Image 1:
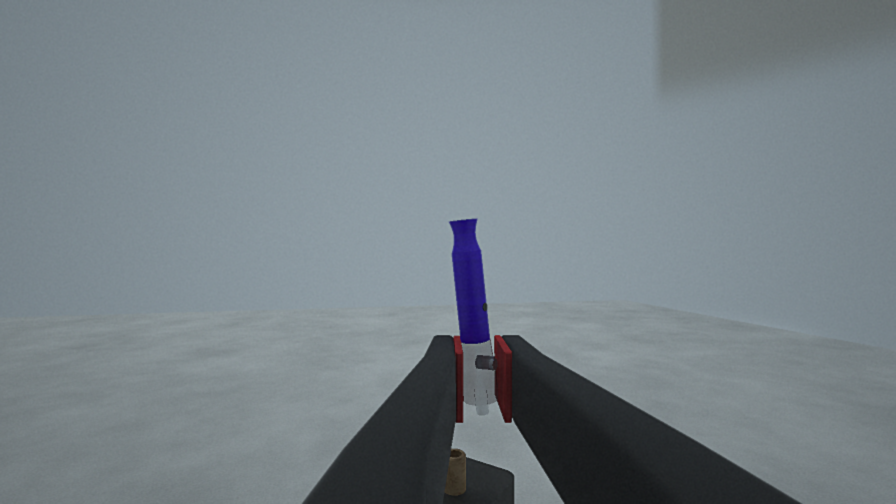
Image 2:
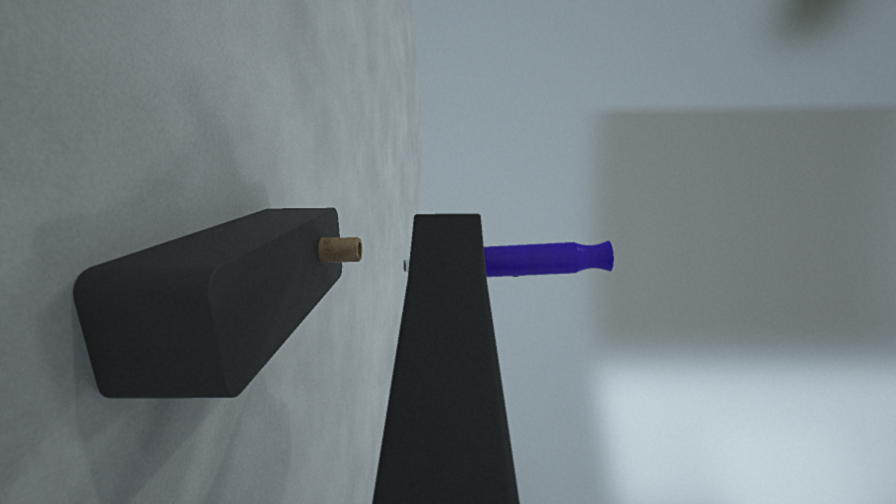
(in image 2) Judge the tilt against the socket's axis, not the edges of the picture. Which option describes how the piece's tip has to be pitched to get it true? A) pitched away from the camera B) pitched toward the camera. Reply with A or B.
B
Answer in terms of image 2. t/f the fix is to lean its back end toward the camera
false
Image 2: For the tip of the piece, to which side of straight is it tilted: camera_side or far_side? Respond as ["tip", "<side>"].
["tip", "far_side"]
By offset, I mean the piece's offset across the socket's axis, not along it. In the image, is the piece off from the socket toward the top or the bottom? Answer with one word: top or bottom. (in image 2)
bottom
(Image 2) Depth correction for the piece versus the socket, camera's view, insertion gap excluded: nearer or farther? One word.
nearer
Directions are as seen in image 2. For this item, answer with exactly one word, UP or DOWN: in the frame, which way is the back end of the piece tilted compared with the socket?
UP
